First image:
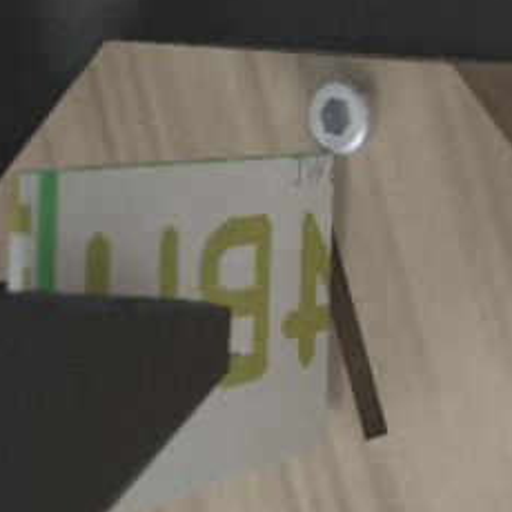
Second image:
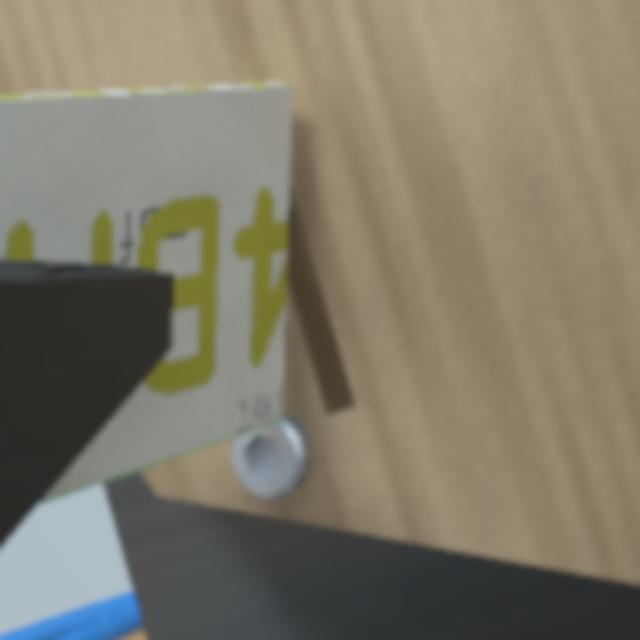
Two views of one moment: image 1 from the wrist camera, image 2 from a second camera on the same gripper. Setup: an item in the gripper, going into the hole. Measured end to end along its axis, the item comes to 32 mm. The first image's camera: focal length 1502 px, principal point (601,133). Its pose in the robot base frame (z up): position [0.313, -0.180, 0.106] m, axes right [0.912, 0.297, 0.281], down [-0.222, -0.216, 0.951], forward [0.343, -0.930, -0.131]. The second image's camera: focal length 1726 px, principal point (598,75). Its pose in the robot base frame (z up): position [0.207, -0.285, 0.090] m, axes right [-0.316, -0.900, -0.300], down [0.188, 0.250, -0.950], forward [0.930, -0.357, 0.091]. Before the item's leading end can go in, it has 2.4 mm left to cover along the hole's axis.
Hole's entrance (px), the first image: (338,294)
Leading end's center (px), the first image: (320,298)
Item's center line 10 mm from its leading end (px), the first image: (241,315)
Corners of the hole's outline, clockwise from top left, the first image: (290,159), (312,149), (388,434), (365,440)
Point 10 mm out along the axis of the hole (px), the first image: (254,310)
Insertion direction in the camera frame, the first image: [0.50, -0.03, 0.86]
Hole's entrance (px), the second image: (293,249)
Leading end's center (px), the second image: (276,251)
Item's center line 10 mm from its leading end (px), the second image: (186,269)
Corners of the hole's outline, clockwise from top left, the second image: (231,94), (260,83), (356,407), (326,416)
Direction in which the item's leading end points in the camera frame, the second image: [0.42, -0.02, 0.91]
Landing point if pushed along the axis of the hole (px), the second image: (293,248)
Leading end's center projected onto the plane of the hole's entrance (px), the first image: (338,295)
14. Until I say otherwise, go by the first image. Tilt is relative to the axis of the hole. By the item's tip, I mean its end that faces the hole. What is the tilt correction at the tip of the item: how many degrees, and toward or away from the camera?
5° toward the camera
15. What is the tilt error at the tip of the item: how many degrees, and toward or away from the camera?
5° away from the camera
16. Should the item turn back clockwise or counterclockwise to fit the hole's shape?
counterclockwise
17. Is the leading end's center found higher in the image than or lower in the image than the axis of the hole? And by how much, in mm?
Lower, 0.1 mm
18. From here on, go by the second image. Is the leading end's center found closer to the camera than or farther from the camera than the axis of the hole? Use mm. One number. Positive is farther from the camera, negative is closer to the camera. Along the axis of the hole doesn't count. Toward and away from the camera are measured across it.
0.0
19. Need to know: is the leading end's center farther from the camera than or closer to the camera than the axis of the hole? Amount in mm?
0.0 mm
